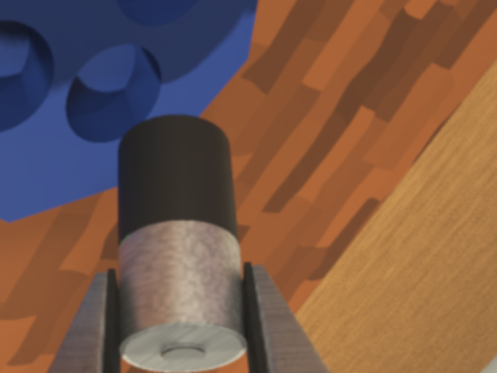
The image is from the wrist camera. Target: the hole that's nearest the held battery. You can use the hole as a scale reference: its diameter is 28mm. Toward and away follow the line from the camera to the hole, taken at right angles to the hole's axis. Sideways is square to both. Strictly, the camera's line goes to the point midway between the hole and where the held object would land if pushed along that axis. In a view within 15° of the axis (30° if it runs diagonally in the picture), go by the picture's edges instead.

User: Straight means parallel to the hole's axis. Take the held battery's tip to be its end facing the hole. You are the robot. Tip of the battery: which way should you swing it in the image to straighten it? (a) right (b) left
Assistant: b

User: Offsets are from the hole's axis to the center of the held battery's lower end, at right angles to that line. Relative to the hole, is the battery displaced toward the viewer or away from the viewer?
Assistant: Toward the viewer
